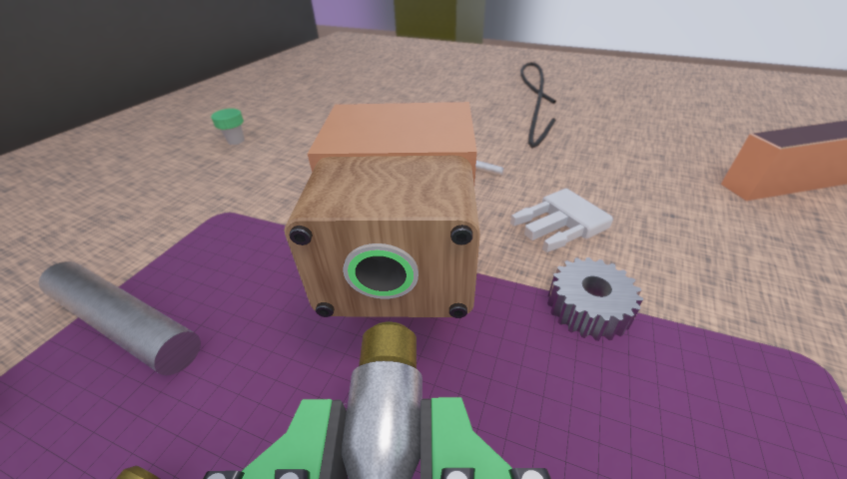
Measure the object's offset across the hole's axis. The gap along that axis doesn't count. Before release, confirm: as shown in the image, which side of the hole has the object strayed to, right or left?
Right
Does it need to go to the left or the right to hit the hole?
left
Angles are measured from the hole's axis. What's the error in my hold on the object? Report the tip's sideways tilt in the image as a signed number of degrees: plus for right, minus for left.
-3°
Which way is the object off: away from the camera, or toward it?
away
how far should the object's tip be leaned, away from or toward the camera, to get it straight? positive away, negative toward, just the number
+5°
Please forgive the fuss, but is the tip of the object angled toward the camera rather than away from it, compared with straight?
Yes
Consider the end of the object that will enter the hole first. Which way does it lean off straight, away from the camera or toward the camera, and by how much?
Toward the camera, 5°
